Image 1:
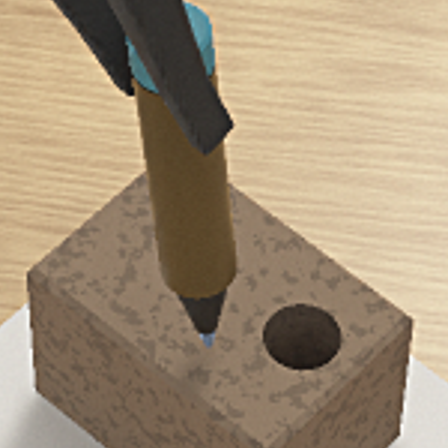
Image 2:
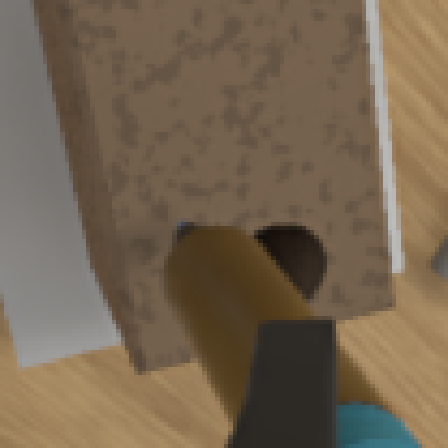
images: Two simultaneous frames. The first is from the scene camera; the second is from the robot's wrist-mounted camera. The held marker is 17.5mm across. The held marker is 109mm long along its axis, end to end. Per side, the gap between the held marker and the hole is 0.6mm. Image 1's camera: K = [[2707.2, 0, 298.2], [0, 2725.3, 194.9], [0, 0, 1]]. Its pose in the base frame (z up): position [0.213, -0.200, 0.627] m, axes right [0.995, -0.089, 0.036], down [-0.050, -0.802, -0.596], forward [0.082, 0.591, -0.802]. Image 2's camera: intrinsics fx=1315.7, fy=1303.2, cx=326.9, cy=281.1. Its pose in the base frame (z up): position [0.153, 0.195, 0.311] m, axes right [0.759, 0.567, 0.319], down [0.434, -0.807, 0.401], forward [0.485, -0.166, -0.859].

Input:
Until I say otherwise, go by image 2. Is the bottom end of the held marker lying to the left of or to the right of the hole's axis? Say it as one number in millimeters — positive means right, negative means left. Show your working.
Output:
Leading end at [181, 224], hole at [280, 268]
Gap along the axis ≈ 1.4 mm
Pushed straight in, it lands at [179, 222]
Its miss has a component of 99.2 px left
Scale that way ≈ 5.3 px/mm
Offset = 99.2 / 5.3 = 18.7 mm
=> -18.7
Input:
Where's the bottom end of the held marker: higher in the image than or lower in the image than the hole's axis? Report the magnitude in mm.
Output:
12.1 mm higher
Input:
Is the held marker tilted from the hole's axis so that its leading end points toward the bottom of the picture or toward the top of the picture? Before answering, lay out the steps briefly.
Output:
Leading end at [181, 224]
50 mm back along its center line: [245, 322]
If it were straight, that would be at [258, 347]
The difference has a component of 26.6 px toward the top of the picture
At about 6.03 px/mm, that's 26.6 / 6.03 = 4.4 mm
Its rear end leans asin(4.4 / 50) = 5° that way, so its leading end points toward the bottom of the picture
=> down
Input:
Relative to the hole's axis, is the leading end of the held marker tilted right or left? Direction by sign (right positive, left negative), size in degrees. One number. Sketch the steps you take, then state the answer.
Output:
Leading end at [181, 224]
50 mm back along its center line: [245, 322]
If it were straight, that would be at [258, 347]
The difference has a component of 11.8 px left
At about 6.68 px/mm, that's 11.8 / 6.68 = 1.8 mm
Its rear end leans asin(1.8 / 50) = 2° that way, so its leading end points right
=> 2
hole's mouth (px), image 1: [302, 337]
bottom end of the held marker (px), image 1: [208, 344]
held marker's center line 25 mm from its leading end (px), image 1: [200, 279]
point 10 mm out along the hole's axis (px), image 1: [303, 313]
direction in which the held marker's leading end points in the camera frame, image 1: [0.05, 0.63, 0.78]
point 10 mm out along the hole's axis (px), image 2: [296, 290]
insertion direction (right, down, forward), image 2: [-0.32, -0.40, 0.86]
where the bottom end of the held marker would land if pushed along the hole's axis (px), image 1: [208, 347]
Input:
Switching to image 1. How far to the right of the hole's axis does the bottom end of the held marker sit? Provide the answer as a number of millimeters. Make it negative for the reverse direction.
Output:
-21.9
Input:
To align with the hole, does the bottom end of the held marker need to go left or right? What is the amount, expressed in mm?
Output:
21.9 mm right
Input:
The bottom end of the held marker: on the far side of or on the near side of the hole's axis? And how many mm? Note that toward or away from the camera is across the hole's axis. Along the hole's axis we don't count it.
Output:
4.1 mm to the near side
